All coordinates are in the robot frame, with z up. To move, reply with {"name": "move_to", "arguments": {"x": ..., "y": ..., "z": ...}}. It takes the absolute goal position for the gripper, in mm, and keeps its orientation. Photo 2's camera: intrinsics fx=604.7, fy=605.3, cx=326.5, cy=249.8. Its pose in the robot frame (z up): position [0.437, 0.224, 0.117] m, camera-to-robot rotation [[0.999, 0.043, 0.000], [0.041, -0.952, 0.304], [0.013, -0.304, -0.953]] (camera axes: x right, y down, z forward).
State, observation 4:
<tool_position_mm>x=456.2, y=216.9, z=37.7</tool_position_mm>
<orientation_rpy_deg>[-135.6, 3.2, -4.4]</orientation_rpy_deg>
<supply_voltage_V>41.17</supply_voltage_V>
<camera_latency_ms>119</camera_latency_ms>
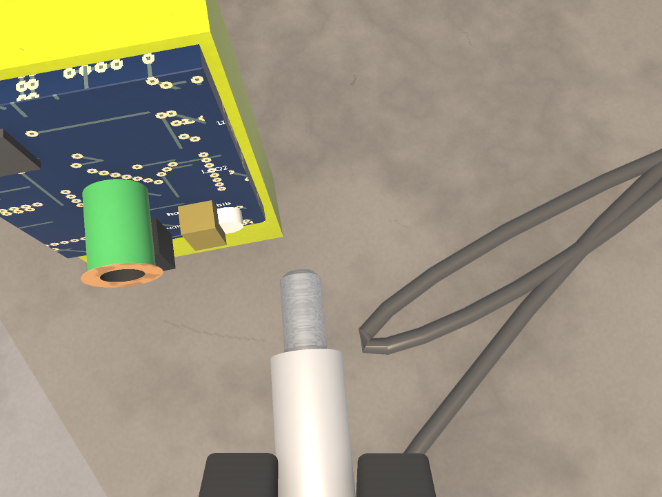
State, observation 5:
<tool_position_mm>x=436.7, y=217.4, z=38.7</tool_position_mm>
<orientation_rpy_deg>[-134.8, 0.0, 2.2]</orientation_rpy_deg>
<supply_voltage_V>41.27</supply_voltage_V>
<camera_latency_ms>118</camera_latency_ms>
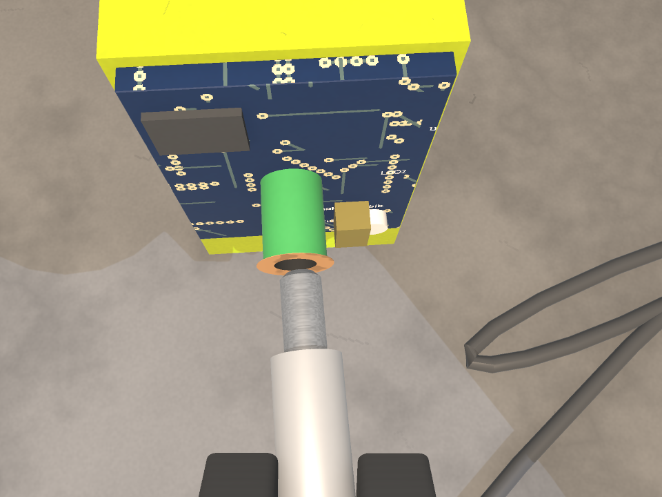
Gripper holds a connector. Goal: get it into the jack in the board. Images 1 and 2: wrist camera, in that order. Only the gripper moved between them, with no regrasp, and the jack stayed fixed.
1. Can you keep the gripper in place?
{"name": "move_to", "arguments": {"x": 436.7, "y": 217.4, "z": 38.7}}

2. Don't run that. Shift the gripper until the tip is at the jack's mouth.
{"name": "move_to", "arguments": {"x": 436.0, "y": 218.7, "z": 38.5}}

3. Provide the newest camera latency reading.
118 ms
